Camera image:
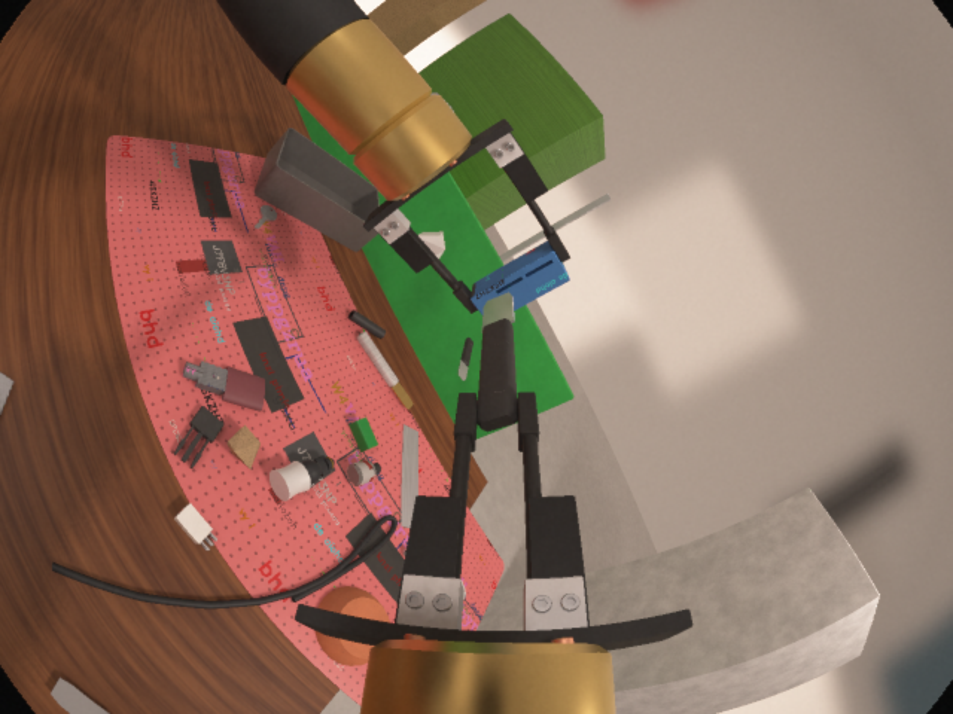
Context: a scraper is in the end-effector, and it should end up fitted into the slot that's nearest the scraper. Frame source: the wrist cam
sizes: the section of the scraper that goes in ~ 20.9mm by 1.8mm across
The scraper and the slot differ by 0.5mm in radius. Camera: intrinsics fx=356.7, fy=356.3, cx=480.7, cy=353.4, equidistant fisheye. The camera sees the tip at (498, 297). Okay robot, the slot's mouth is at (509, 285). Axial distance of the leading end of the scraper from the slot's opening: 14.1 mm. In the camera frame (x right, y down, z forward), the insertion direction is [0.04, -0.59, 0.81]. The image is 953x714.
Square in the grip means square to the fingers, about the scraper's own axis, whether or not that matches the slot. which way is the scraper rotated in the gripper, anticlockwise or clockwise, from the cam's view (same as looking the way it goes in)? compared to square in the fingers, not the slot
anticlockwise
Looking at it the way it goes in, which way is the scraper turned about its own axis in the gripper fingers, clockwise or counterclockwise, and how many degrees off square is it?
23.3° counterclockwise
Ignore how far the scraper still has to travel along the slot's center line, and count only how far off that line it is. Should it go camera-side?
Yes.
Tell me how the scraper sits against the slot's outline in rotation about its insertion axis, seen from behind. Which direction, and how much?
Clockwise, 7.9 degrees
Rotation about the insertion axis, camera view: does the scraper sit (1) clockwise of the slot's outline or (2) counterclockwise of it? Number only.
1
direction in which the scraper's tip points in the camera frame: [0.04, -0.59, 0.81]
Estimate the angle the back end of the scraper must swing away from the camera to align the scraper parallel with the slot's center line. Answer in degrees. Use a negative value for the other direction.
0.0
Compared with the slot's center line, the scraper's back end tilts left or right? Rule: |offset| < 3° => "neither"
neither
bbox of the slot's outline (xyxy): [495, 276, 523, 294]
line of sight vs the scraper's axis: 27.0°
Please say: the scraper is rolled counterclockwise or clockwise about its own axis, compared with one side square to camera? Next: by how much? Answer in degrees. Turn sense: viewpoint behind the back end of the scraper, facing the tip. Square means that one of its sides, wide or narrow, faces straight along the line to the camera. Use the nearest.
counterclockwise, 25.1°
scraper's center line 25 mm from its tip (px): (498, 315)
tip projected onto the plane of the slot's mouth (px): (498, 288)
